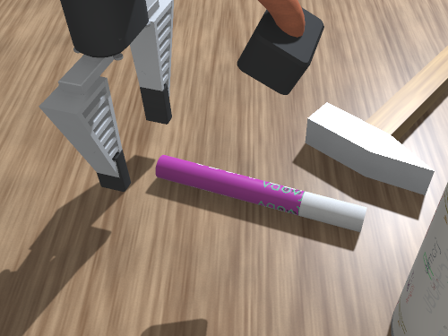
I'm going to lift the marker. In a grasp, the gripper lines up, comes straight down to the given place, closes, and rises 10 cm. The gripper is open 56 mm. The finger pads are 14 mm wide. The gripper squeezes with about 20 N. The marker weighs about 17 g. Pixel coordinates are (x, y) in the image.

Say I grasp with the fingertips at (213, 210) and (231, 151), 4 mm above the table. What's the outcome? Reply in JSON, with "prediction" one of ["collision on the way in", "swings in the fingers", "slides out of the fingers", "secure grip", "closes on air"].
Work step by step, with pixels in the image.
Way in: clear.
The fingers overlap it by 12 mm from their tips.
Width at the pads: 19 mm
Once gripped, the pads press on it head-on.
Weight: about 17 g
Center of mass: (258, 192), 26 mm horizontally from the middle of where it's gripped
The pads can hold that.
Answer: {"prediction": "secure grip"}
